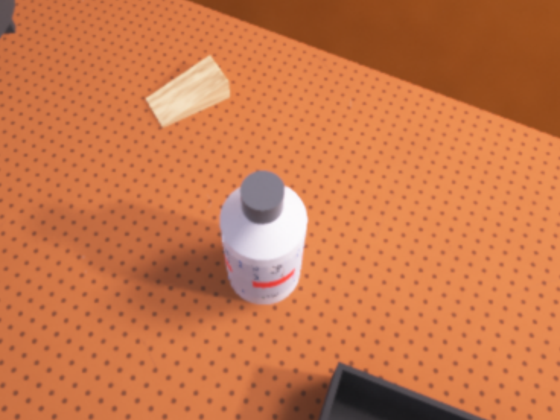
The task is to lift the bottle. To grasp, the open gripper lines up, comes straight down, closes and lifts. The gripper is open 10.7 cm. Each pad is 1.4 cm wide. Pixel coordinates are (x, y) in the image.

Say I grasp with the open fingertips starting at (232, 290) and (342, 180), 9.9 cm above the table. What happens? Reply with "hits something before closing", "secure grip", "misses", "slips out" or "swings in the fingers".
slips out
